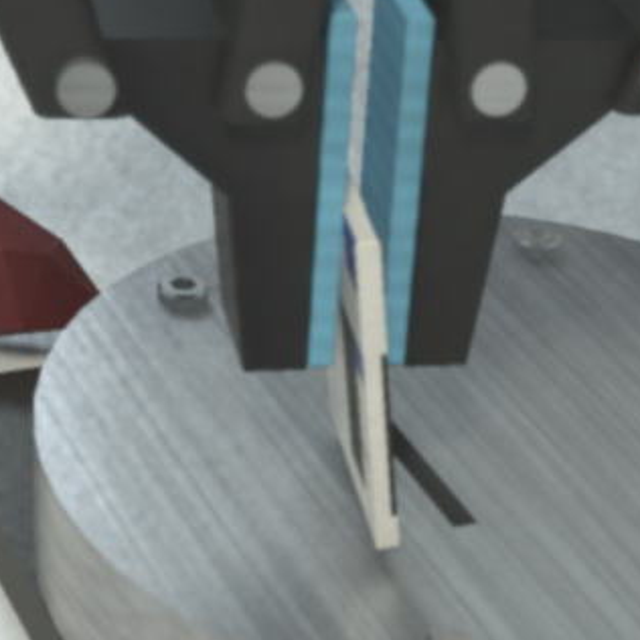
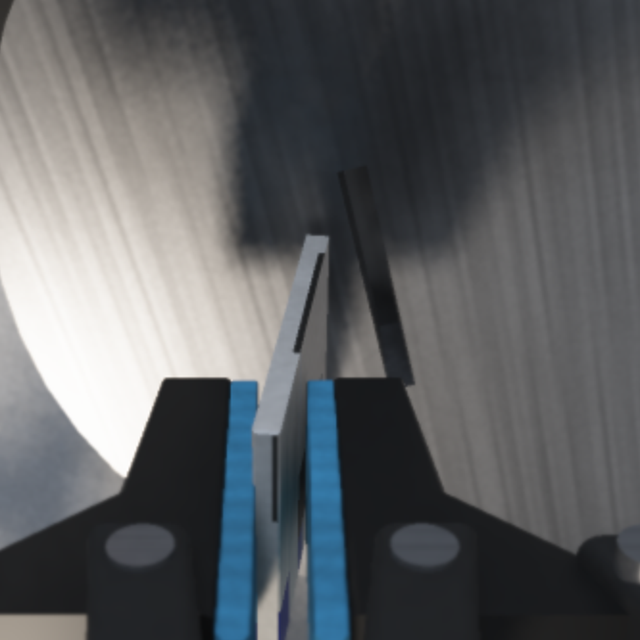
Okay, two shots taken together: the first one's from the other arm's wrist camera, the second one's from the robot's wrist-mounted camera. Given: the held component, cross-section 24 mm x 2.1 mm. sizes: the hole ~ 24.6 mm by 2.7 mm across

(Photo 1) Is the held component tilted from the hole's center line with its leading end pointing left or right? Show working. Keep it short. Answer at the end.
Leading end at (363, 477)
20 mm back along its center line: (350, 297)
If it were straight, that would be at (383, 295)
The difference has a component of 32.8 px left
At about 10.97 px/mm, that's 32.8 / 10.97 = 3.0 mm
Its tail end leans asin(3.0 / 20) = 9° that way, so its leading end points right
So: right
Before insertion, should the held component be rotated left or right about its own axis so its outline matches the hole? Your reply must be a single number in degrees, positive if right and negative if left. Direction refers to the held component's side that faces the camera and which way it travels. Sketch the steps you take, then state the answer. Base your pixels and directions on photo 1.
Across its leading end, its midline runs from (352, 478) to (374, 475)
Matched to the hole, that would run from (353, 480) to (373, 473)
So it's rolled about 14° left
So: 14
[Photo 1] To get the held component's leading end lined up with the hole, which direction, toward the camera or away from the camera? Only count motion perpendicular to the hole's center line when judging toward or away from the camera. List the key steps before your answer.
Photo 1: leading end at (363, 477), hole at (409, 457)
Photo 2: leading end at (315, 345), hole at (378, 284)
Let g be the gap along the axis, d the offset away from photo 1's camera, and s the offset to the right in photo 1
s ≈ -4.3 mm
In photo 1 it looks -2.4 mm out along the axis: 0.84 g + 0.54 d + 0.01 s = -2.4
In photo 2 it looks 4.9 mm out along the axis: 0.49 g - 0.79 d + 0.37 s = 4.9
Solving: g = 1.8 mm, d = -7.1 mm
So: away
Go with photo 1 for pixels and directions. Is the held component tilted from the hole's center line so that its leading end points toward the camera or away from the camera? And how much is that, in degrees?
away, 2 degrees
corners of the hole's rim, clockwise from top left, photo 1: (345, 397), (369, 393), (478, 523), (453, 528)
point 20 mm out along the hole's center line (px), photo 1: (431, 281)
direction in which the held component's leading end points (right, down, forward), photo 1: [0.05, 0.80, 0.59]
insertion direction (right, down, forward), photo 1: [-0.10, 0.81, 0.57]
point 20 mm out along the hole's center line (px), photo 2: (395, 401)
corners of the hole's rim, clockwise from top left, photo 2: (336, 172), (366, 165), (415, 384), (389, 390)
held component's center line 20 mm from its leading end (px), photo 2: (287, 466)
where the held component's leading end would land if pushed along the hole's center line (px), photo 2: (315, 336)
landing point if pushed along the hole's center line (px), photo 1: (361, 492)
